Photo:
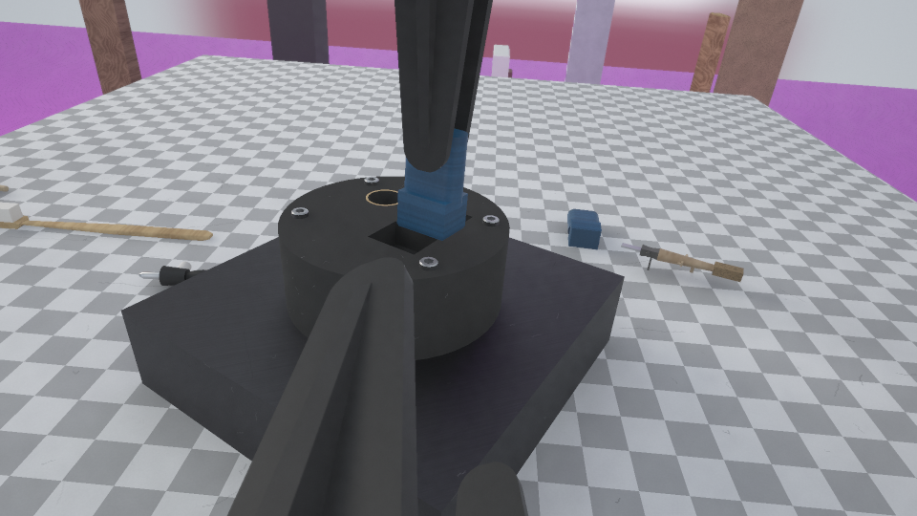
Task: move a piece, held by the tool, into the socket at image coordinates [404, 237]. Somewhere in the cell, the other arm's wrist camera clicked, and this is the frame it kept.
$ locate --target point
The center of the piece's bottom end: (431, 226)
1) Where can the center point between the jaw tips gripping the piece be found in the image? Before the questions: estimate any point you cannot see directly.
(436, 161)
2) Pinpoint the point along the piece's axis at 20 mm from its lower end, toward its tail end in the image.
(434, 173)
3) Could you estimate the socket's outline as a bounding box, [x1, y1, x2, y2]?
[367, 221, 440, 254]
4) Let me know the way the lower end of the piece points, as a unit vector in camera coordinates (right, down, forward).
[-0.08, 0.88, 0.46]
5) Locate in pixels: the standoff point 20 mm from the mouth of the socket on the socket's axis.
(404, 189)
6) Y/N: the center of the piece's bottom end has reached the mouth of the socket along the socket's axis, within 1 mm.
No
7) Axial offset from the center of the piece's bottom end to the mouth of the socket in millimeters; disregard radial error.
11.4 mm
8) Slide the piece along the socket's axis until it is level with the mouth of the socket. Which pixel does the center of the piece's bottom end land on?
(430, 254)
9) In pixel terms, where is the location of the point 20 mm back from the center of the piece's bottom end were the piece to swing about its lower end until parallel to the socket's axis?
(433, 174)
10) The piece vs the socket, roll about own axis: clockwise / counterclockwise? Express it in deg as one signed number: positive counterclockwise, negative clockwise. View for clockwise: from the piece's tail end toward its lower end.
1
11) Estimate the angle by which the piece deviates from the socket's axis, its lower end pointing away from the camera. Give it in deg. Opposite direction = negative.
-2
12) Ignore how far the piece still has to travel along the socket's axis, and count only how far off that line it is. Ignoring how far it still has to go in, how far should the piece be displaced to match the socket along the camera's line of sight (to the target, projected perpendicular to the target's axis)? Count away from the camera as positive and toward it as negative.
+13.0 mm
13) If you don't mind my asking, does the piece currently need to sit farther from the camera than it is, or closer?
farther
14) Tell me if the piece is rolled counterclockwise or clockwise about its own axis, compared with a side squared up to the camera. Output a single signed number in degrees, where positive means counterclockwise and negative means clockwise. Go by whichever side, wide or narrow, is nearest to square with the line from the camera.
-33
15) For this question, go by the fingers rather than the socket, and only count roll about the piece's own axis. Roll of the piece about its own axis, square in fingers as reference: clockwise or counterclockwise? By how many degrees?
Clockwise, 10 deg
